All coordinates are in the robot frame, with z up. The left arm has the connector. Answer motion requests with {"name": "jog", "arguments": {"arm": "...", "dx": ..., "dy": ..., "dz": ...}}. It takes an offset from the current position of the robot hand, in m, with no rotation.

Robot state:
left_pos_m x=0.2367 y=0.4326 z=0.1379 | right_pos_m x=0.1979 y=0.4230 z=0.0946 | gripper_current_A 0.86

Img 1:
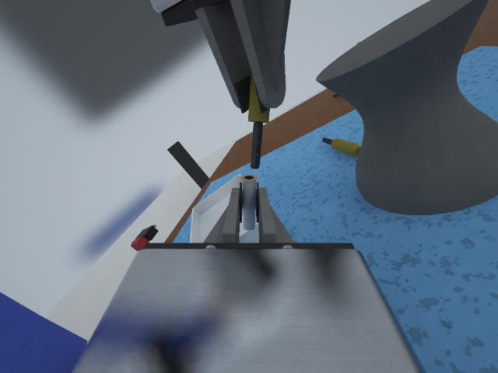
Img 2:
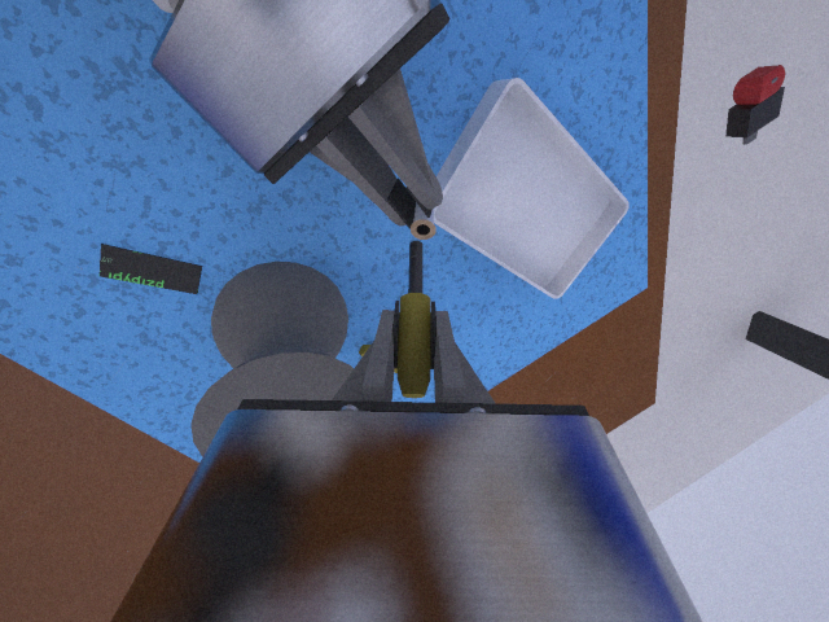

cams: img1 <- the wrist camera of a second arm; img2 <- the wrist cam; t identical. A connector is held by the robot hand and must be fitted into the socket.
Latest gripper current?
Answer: 0.86 A

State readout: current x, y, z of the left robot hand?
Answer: x=0.2367 y=0.4326 z=0.1379
